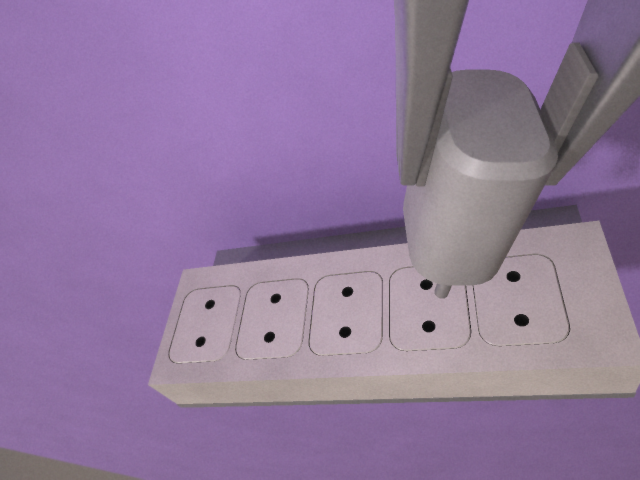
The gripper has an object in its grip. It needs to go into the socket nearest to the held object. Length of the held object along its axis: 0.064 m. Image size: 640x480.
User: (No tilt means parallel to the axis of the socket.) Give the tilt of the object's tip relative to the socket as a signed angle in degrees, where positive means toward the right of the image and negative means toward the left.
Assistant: -17°

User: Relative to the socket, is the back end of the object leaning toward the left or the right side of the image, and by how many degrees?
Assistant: Toward the right side, 17 degrees
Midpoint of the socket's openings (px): (427, 304)

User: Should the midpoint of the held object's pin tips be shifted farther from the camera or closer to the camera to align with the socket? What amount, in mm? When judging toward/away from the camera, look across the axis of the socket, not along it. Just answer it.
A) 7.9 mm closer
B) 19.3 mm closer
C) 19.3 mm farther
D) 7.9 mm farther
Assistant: D

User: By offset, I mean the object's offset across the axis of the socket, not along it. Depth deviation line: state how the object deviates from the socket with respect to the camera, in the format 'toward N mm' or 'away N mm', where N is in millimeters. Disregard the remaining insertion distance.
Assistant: toward 7.9 mm
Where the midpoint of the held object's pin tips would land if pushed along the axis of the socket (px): (447, 318)

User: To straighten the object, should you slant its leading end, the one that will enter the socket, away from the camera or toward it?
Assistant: toward

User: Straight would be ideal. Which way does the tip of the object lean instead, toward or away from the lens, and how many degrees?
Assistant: Away from the lens, 3°
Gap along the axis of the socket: 35.1 mm
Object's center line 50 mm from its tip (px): (475, 157)

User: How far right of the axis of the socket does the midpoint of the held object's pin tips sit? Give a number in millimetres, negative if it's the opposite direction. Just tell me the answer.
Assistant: 6.3

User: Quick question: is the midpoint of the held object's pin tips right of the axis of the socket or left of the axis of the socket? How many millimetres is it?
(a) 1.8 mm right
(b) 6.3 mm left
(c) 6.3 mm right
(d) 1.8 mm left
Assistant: c

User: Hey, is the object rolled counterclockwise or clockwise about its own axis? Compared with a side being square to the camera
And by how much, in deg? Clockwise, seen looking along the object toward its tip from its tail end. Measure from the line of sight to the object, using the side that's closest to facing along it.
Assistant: Counterclockwise, 24 degrees
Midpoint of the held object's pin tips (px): (436, 268)

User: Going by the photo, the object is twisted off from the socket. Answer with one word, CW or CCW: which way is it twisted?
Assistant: CCW

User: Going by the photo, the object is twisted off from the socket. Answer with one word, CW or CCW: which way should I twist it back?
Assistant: CW
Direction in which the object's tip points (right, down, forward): [0.00, 0.60, 0.80]
